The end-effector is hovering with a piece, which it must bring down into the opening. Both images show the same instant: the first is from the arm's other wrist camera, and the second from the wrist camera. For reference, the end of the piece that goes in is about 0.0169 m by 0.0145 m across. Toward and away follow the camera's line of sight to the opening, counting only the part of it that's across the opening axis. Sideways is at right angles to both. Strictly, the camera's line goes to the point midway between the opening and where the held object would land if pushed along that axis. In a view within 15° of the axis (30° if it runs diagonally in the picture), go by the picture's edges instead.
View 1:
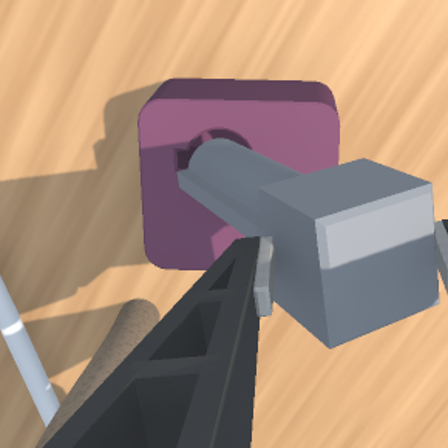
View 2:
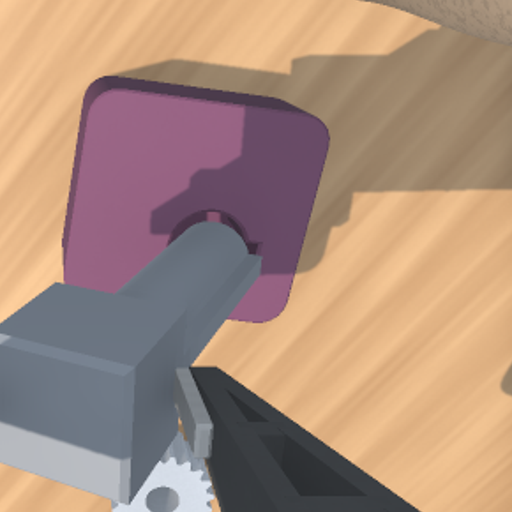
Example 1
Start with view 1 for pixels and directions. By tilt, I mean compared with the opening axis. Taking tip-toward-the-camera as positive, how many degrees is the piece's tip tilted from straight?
-14 degrees
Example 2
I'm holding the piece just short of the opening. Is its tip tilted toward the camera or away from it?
Away from the camera.
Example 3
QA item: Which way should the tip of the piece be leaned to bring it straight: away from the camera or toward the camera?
The tip should be leaned 14° toward the camera.
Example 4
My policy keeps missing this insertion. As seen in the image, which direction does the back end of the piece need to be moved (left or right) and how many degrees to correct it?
Left, 24 degrees
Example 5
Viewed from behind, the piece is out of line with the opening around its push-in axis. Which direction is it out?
Counterclockwise
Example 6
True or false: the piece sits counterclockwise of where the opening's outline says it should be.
True.
